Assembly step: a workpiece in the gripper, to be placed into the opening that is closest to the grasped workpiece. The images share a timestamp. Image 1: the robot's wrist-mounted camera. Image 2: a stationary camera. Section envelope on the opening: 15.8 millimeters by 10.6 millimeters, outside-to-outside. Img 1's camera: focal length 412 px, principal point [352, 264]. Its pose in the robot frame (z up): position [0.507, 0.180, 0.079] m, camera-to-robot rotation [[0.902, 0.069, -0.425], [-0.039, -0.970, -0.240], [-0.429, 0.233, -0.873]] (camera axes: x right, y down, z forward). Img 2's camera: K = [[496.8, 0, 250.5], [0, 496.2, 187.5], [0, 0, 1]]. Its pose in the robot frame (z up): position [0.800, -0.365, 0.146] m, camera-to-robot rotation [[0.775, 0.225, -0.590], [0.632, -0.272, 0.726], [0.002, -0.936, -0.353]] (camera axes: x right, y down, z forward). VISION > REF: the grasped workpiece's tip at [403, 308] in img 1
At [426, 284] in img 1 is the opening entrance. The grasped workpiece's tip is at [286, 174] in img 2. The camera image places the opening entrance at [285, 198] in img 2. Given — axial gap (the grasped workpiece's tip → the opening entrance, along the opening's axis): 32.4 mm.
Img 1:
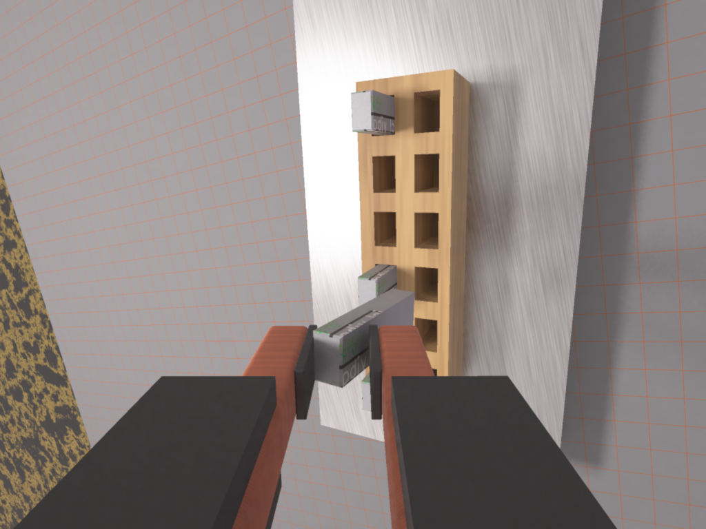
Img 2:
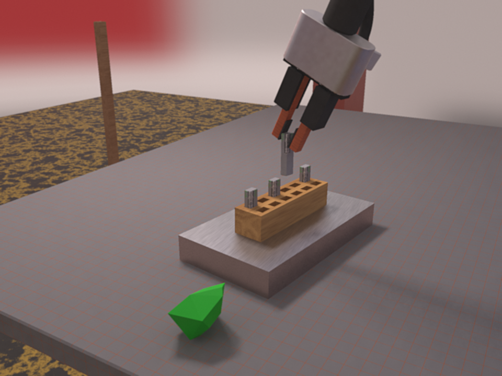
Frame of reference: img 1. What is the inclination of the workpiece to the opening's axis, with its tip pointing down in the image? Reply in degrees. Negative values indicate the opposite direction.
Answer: 4
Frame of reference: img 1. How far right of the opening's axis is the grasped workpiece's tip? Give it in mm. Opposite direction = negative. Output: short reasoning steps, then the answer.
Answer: Tip at [403, 308], opening at [426, 284]
Gap along the axis ≈ 32.4 mm
Pushed straight in, it lands at [426, 284]
Its miss has a component of 0.6 px right
Scale that way ≈ 2.22 px/mm
Offset = 0.6 / 2.22 = 0.3 mm
=> 0.3
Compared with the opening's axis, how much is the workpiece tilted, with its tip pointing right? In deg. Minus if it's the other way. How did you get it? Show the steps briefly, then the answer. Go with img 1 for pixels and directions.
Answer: Tip at [403, 308]
50 mm back along its center line: [333, 355]
If it were straight, that would be at [343, 369]
The difference has a component of 10.1 px left
At about 3.38 px/mm, that's 10.1 / 3.38 = 3.0 mm
Its back end leans asin(3.0 / 50) = 3° that way, so its tip points right
=> 3
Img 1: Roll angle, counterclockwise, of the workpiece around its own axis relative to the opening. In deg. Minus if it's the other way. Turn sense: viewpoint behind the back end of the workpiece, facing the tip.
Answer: -1
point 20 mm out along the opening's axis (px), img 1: [412, 298]
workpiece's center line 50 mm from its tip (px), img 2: [287, 135]
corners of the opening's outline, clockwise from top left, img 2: [279, 199], [286, 195], [292, 197], [285, 201]
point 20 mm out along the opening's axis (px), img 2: [286, 183]
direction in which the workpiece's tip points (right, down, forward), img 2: [0.00, 0.96, 0.27]
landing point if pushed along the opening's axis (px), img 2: [286, 198]
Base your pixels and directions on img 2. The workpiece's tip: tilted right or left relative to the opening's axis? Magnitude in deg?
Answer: 0°
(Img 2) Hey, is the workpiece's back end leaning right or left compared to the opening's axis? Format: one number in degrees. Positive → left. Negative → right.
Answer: 0
